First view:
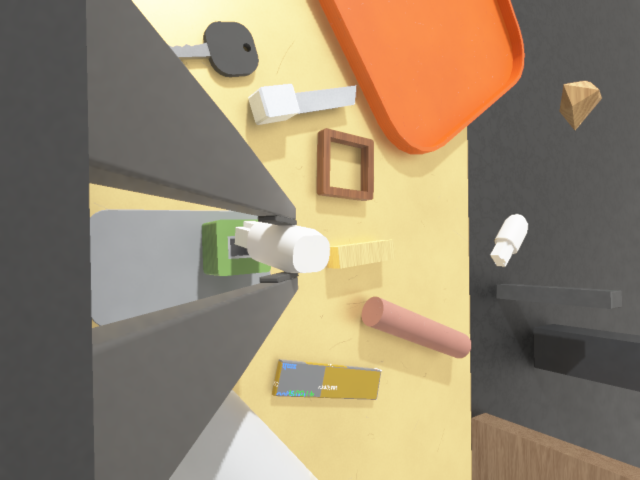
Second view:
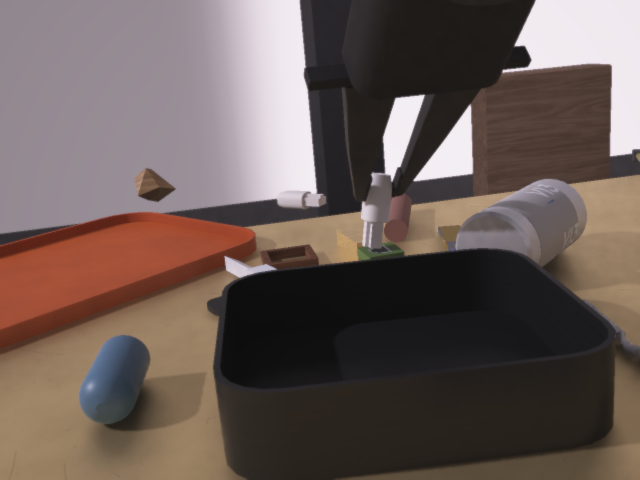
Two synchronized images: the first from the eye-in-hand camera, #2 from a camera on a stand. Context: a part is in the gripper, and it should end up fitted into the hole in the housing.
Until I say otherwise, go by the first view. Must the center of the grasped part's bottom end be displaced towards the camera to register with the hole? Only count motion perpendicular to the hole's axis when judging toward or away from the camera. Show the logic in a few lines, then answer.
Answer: The first view: leading end at (248, 235), hole at (244, 246)
The second view: leading end at (372, 246), hole at (380, 249)
Let g be the gap along the axis, d the offset away from the first view's camera, and s the offset downward in the first view
s ≈ -4.4 mm
In the first view it looks 1.6 mm out along the axis: 0.4 g + 0.92 d + 0.03 s = 1.6
In the second view it looks 2.0 mm out along the axis: 0.96 g + 0.27 d + 0.1 s = 2.0
Solving: g = 2.3 mm, d = 0.9 mm
So: yes

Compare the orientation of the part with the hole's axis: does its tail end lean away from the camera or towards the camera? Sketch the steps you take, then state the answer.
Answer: Leading end at (248, 235)
30 mm back along its center line: (290, 247)
If it were straight, that would be at (285, 231)
The difference has a component of 4.8 px away from the camera
At about 2.61 px/mm, that's 4.8 / 2.61 = 1.8 mm
Its tail end leans asin(1.8 / 30) = 3° that way, so its leading end points towards the camera
So: away

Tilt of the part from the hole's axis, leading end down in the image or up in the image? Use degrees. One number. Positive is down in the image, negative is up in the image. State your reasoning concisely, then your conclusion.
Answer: Leading end at (248, 235)
30 mm back along its center line: (290, 247)
If it were straight, that would be at (285, 231)
The difference has a component of 16.7 px down in the image
At about 2.99 px/mm, that's 16.7 / 2.99 = 5.6 mm
Its tail end leans asin(5.6 / 30) = 11° that way, so its leading end points up in the image
So: -11

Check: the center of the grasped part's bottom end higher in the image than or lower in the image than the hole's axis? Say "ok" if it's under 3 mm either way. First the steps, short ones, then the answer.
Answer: Leading end at (248, 235), hole at (244, 246)
Gap along the axis ≈ 2.3 mm
Pushed straight in, it lands at (245, 235)
Its miss has a component of 11.1 px up in the image
Scale that way ≈ 2.5 px/mm
Offset = 11.1 / 2.5 = 4.4 mm
So: higher

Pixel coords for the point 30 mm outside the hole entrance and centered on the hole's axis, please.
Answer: (280, 245)

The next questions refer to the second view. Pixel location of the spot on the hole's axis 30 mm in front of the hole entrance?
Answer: (377, 199)

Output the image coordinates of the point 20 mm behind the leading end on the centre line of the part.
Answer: (375, 212)

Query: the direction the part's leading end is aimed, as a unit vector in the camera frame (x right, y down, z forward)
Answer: [-0.08, 0.98, 0.16]

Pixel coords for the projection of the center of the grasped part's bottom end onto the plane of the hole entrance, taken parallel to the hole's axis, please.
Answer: (372, 250)
